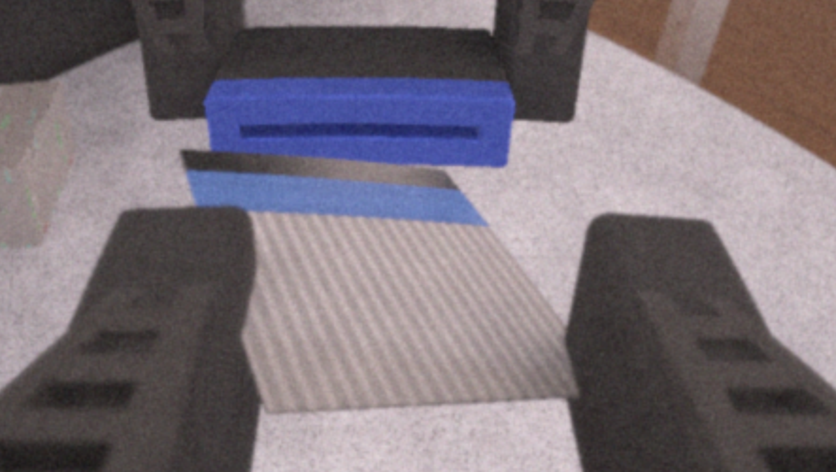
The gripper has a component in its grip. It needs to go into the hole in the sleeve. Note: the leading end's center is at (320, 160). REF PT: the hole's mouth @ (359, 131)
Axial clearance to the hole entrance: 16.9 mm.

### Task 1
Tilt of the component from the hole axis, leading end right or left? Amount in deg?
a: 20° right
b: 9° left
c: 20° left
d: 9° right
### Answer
c
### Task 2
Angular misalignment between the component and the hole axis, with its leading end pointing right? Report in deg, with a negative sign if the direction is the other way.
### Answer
-20
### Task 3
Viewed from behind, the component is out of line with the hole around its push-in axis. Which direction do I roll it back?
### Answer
Counterclockwise
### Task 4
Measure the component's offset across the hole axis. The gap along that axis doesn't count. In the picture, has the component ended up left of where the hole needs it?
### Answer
Yes
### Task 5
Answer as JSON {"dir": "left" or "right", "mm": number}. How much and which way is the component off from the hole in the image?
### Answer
{"dir": "left", "mm": 4}
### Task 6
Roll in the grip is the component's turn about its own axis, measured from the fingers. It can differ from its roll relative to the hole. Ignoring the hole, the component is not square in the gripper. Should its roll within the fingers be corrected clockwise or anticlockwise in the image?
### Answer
Anticlockwise
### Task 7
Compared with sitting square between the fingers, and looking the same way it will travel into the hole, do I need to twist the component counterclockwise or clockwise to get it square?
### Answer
counterclockwise
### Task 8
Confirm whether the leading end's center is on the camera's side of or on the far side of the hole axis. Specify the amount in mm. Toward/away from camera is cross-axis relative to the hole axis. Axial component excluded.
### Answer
Camera's side, 5 mm
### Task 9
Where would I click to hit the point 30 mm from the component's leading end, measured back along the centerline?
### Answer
(456, 388)
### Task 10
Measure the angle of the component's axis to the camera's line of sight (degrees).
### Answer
34°
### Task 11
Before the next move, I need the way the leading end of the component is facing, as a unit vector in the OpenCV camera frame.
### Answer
[-0.35, -0.71, 0.61]
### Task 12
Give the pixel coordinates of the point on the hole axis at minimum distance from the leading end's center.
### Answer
(354, 212)
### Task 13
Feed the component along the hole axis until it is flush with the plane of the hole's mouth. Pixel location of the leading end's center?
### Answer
(330, 85)
